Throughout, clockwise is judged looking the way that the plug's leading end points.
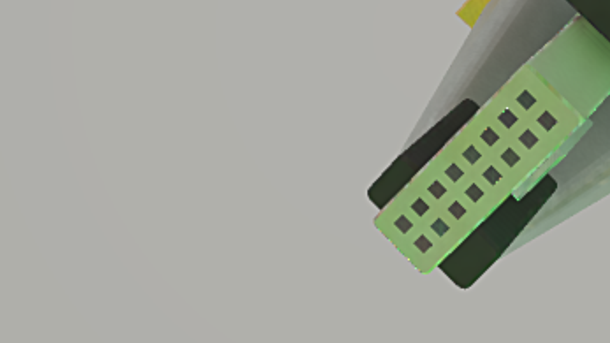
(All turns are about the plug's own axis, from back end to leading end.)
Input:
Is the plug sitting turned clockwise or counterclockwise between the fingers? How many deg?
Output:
1 degree counterclockwise
